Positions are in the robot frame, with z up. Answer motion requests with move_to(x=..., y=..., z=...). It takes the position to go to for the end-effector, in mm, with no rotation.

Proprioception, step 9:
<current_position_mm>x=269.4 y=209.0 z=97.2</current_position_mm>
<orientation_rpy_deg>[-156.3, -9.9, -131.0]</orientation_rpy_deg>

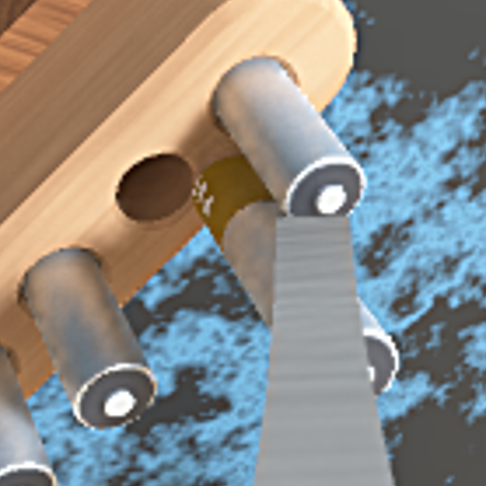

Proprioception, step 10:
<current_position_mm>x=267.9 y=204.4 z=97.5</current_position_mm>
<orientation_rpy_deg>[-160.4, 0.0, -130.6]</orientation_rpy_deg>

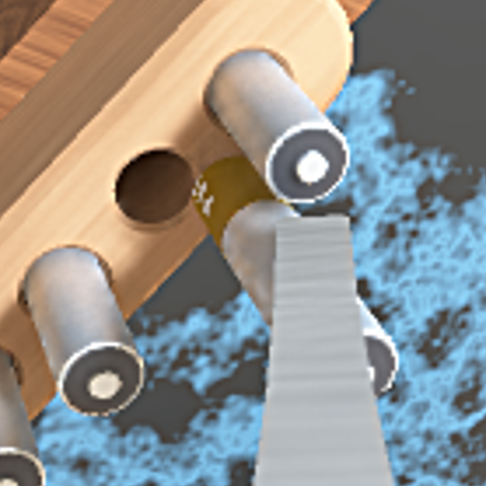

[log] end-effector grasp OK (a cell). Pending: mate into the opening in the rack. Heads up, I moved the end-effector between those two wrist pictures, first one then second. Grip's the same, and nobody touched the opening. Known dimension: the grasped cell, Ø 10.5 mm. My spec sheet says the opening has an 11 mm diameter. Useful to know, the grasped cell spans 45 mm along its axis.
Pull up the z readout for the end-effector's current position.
97.5
